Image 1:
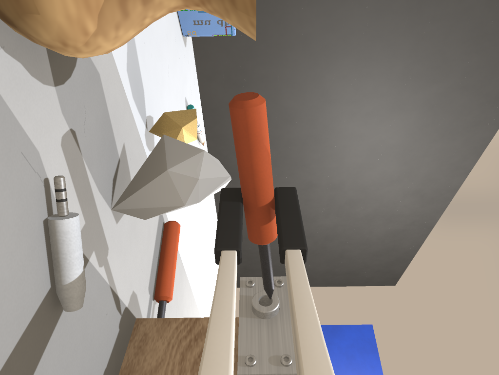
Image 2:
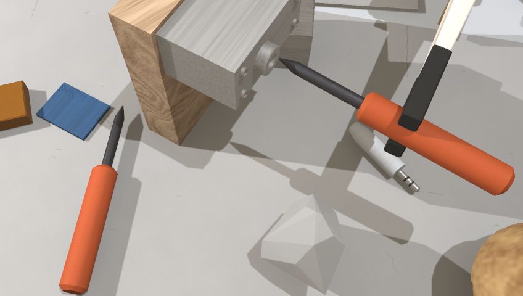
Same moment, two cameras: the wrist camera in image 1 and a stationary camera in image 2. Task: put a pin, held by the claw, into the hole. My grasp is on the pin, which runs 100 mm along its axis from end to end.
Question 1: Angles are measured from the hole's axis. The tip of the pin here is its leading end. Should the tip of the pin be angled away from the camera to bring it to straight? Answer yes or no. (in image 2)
yes
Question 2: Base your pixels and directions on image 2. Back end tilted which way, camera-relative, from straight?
Away from the camera.
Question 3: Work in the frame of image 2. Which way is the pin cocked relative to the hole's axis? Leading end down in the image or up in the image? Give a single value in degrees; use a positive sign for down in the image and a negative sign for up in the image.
-3.0
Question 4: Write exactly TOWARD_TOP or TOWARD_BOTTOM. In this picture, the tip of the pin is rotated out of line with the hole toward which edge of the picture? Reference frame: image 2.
TOWARD_TOP
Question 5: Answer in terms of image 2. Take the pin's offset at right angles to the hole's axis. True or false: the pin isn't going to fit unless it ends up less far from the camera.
False
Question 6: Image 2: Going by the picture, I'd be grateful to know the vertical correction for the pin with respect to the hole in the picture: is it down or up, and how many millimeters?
Down, 2 mm
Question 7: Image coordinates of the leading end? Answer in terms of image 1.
(270, 298)
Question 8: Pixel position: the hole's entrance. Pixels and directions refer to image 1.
(265, 300)
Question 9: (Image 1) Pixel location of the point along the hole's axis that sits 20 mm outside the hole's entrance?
(265, 270)
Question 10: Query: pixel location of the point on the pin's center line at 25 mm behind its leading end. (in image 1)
(265, 260)
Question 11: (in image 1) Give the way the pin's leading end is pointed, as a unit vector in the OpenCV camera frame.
[0.11, 0.85, 0.52]
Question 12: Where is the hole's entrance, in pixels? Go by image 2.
(272, 61)
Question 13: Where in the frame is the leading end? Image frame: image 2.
(279, 58)
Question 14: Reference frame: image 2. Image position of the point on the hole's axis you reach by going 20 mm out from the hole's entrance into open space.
(316, 82)
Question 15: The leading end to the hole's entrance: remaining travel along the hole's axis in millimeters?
3 mm
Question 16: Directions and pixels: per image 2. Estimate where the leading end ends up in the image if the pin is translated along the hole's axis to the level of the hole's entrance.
(273, 56)
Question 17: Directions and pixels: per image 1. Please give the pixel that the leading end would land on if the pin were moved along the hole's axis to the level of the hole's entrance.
(270, 302)
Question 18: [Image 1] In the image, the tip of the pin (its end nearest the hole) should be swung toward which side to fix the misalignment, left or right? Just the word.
left
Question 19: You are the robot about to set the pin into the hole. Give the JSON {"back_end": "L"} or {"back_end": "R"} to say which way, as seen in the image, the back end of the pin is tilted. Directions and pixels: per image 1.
{"back_end": "L"}
